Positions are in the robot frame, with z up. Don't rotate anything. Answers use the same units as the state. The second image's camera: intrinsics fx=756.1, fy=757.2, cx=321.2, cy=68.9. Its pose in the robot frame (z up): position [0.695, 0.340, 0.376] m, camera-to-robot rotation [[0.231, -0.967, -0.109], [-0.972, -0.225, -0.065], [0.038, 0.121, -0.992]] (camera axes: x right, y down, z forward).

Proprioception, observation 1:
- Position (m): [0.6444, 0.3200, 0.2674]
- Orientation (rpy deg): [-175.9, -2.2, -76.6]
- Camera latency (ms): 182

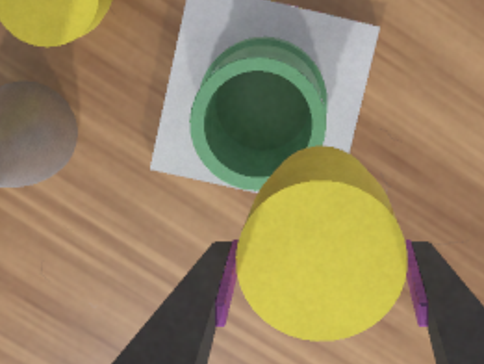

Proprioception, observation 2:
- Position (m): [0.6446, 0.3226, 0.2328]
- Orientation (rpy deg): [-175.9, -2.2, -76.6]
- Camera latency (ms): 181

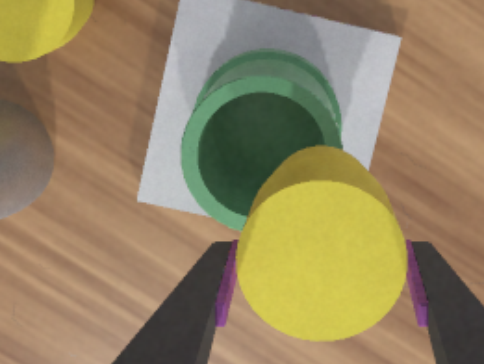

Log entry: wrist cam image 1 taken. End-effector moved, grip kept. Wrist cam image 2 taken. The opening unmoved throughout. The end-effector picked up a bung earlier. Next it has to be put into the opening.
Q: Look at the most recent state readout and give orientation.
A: [-175.9, -2.2, -76.6]
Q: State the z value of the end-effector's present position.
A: 0.2328
